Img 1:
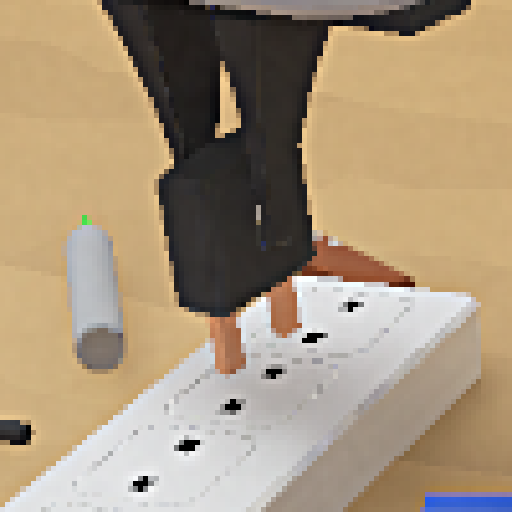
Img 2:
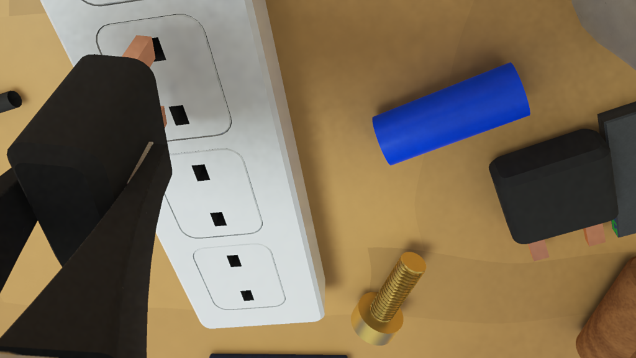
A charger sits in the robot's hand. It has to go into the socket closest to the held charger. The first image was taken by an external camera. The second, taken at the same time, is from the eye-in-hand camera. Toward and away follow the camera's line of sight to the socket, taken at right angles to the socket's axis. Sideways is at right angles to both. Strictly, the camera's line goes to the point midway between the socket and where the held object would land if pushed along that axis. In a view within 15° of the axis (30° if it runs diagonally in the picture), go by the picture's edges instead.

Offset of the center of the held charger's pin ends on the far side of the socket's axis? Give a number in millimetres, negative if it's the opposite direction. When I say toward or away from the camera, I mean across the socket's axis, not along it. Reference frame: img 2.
-3.6
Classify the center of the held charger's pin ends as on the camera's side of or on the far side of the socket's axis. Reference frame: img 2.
camera's side
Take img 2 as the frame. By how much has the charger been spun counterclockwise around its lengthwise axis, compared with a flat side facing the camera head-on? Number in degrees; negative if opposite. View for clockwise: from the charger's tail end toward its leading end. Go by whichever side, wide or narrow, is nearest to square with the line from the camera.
+31
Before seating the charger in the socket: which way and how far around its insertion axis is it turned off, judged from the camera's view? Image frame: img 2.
clockwise 13°
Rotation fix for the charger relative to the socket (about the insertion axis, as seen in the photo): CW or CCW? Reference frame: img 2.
CCW
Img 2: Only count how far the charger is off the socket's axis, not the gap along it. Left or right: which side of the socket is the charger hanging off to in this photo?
left
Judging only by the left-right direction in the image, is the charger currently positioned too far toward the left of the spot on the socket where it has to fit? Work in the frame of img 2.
Yes
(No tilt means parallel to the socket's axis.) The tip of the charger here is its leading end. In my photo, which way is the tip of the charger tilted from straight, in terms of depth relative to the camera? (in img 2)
Toward the camera
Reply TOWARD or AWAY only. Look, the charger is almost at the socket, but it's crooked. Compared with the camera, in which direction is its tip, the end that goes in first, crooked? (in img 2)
TOWARD
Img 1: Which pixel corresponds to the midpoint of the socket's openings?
[253, 389]
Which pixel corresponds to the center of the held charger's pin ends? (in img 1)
[260, 351]
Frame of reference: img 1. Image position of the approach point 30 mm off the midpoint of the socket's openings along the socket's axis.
[243, 276]
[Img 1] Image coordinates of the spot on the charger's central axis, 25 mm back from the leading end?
[244, 259]
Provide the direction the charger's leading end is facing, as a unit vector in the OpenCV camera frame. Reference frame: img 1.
[0.17, 0.86, 0.48]
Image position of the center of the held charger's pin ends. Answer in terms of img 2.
[153, 81]
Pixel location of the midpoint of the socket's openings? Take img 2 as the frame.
[167, 84]
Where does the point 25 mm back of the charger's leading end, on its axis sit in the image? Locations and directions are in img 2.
[122, 136]
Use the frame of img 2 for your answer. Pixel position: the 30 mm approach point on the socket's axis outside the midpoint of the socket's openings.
[135, 139]
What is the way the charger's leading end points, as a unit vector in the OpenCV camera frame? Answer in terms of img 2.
[0.06, -0.69, 0.72]
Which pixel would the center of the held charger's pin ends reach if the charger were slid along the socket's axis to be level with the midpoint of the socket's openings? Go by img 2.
[161, 68]
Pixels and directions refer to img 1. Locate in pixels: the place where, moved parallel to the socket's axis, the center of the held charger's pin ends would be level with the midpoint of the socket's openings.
[262, 381]
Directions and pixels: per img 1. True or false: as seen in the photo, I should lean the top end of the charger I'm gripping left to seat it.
False
